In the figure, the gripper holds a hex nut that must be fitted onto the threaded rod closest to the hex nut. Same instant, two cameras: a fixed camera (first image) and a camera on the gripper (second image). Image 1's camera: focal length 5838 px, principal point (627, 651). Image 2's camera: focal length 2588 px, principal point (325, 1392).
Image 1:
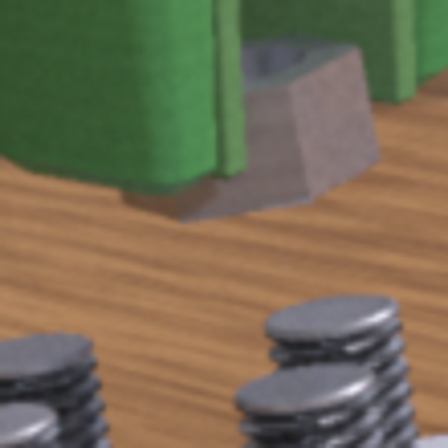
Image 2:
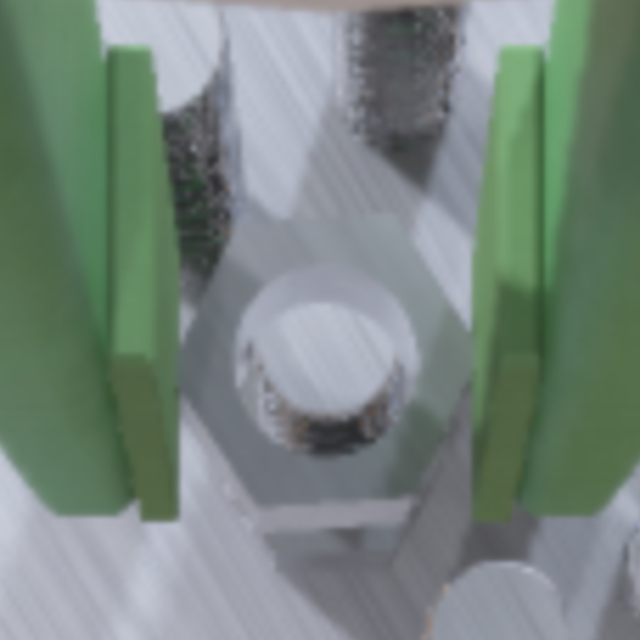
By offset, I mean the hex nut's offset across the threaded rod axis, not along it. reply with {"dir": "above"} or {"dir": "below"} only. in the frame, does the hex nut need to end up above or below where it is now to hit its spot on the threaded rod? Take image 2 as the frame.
{"dir": "above"}

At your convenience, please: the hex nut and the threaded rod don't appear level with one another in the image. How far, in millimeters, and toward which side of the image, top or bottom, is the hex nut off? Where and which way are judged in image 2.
Toward the bottom, 5.5 mm

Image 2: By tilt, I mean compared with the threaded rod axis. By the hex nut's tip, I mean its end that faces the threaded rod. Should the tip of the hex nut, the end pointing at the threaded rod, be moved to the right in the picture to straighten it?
Yes

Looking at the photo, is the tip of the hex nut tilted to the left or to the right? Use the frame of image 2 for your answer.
To the left.
